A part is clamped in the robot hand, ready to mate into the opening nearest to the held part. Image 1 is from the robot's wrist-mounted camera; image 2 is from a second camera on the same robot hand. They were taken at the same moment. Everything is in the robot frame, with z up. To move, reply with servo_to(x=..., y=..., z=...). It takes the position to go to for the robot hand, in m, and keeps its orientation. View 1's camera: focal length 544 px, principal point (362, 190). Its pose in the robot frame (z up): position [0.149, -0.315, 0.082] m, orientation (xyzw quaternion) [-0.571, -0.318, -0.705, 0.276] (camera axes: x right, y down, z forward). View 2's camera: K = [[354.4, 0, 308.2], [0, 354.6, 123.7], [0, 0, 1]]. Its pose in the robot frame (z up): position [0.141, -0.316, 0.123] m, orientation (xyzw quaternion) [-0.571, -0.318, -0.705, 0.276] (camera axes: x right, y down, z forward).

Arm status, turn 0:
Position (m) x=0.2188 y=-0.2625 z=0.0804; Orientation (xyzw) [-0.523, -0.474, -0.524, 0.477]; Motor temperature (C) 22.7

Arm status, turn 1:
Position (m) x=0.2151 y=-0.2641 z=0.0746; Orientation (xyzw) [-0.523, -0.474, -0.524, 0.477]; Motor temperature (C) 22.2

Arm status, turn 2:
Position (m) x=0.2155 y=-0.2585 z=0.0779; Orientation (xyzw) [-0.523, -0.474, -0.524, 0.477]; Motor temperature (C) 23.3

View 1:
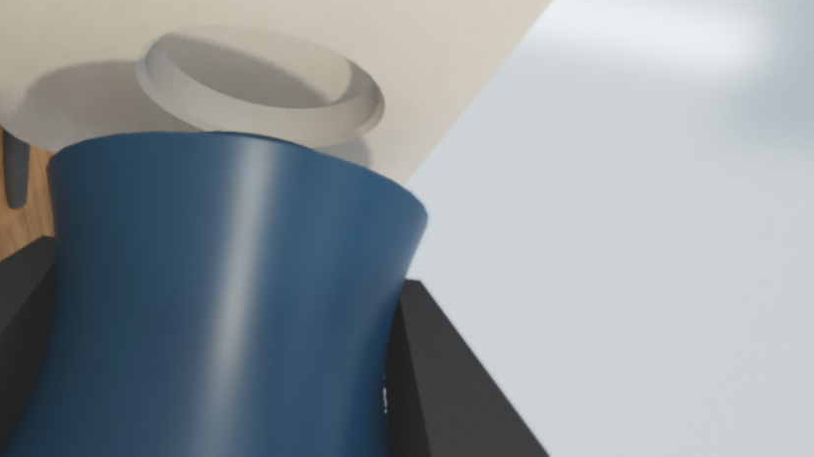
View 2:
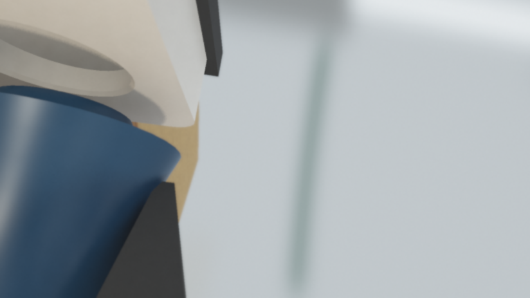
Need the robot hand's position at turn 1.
x=0.2151 y=-0.2641 z=0.0746
